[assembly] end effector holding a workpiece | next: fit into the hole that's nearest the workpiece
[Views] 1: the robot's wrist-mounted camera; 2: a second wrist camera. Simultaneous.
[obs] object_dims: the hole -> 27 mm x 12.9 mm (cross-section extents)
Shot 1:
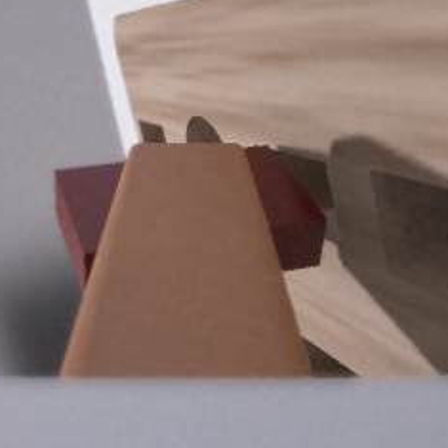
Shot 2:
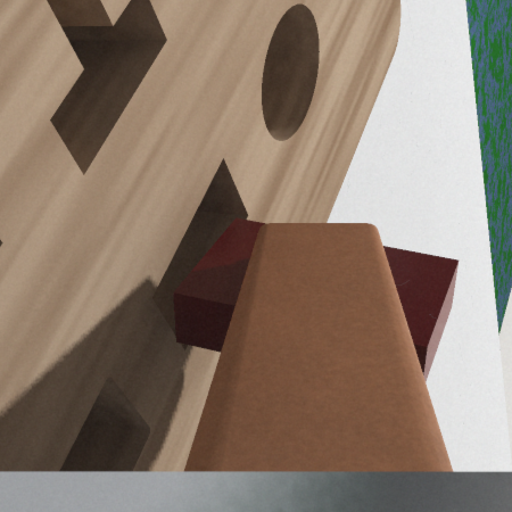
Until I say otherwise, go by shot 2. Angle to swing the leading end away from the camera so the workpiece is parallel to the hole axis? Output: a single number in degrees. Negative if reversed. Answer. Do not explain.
8
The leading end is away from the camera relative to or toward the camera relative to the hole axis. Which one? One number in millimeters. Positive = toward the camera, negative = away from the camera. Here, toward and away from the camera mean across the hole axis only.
2.9
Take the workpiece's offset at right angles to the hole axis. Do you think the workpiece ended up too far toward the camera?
Yes
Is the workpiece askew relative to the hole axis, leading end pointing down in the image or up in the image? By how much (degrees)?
Up, 5°
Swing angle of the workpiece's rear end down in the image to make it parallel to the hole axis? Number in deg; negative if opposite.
-5
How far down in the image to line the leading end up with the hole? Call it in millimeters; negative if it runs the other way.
-3.5
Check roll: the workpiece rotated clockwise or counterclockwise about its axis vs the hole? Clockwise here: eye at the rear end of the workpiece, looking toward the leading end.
Clockwise
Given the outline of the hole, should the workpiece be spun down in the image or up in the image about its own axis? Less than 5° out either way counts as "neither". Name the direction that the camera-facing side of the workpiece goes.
Down
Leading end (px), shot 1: [292, 202]
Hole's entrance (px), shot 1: [294, 191]
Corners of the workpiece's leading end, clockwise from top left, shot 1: [267, 144], [327, 218], [320, 265], [263, 188]
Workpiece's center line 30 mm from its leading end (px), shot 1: [99, 228]
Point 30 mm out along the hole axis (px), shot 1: [115, 248]
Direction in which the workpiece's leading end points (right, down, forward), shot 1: [0.95, -0.14, 0.27]
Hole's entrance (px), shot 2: [204, 252]
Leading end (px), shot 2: [207, 276]
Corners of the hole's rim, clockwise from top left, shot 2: [223, 157], [248, 215], [185, 350], [152, 297]
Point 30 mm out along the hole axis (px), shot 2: [396, 271]
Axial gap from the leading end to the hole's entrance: 2.5 mm
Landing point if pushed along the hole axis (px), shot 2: [192, 275]
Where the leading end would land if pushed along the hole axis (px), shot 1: [307, 197]
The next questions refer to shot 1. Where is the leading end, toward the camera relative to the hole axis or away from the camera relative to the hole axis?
Toward
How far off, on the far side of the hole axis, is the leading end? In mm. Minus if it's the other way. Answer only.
-4.3
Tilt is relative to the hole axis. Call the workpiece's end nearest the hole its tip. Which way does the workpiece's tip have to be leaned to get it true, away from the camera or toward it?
Toward
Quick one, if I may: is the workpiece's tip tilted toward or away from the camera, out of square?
Away
